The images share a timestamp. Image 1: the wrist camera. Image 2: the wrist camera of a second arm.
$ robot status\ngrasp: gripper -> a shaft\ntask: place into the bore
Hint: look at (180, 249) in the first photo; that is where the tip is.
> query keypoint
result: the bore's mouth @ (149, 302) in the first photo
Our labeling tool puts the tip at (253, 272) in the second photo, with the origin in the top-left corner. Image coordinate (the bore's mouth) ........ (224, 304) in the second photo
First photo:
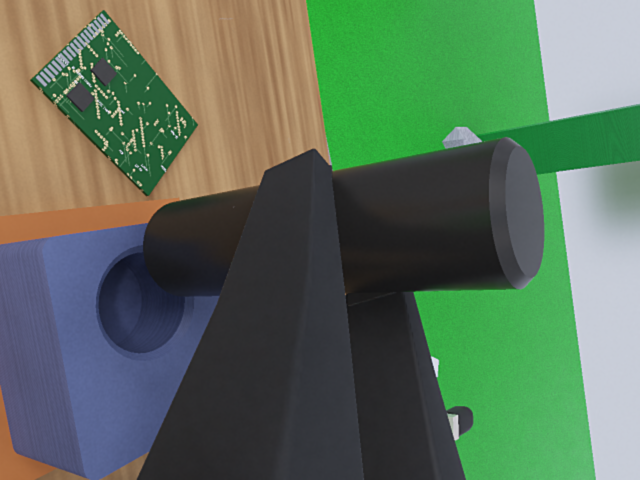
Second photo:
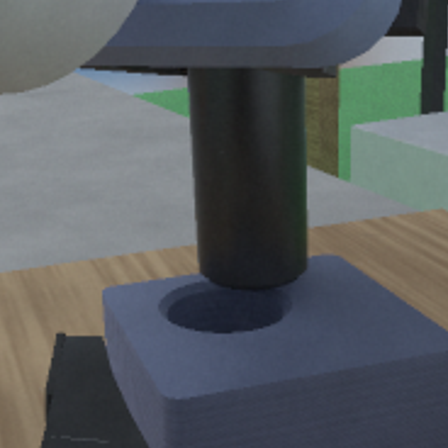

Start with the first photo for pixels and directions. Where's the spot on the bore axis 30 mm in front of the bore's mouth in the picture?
(225, 301)
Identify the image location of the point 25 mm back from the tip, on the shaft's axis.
(240, 242)
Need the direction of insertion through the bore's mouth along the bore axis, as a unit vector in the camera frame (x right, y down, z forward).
[-0.81, 0.07, 0.58]
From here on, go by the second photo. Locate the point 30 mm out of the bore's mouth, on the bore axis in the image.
(221, 184)
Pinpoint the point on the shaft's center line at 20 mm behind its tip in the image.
(250, 197)
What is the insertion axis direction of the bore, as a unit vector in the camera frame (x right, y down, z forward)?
[0.06, 0.95, 0.32]
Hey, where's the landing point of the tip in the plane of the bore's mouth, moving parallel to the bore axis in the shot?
(253, 278)
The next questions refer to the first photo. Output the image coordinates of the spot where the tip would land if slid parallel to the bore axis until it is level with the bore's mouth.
(176, 249)
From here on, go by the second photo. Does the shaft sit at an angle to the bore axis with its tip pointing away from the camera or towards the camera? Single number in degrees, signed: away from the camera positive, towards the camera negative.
0
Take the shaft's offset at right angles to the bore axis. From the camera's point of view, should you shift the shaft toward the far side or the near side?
The near side
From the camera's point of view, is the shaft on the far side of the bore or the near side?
The far side
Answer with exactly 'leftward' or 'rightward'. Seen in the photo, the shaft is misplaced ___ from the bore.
rightward
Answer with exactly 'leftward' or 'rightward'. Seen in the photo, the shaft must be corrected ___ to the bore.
leftward
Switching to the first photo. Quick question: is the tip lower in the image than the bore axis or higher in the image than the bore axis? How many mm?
14.6 mm higher
